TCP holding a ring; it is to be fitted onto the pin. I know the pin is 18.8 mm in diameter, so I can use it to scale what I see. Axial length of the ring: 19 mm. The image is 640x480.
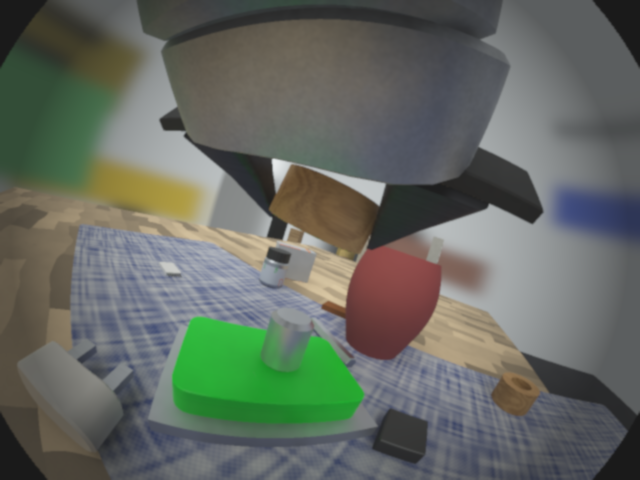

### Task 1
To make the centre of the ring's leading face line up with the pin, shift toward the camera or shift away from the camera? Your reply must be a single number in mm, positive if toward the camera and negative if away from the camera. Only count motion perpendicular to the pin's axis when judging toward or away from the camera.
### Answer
3

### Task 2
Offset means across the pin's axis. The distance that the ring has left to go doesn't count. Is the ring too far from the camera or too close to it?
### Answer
Too far from the camera, by 3 mm.

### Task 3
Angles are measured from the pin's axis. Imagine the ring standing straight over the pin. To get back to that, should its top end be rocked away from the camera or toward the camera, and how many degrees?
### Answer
Away from the camera, 4 degrees.

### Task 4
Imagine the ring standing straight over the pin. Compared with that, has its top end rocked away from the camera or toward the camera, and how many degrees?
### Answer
Toward the camera, 4 degrees.

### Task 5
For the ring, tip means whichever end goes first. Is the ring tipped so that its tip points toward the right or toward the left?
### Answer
Its tip points toward the left.

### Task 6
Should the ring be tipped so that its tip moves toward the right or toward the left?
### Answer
Its tip should move toward the right.
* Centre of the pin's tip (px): (294, 315)
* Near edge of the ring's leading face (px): (311, 236)
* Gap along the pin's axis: 36 mm
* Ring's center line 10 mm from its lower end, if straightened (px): (322, 207)
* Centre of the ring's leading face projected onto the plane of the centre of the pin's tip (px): (289, 311)
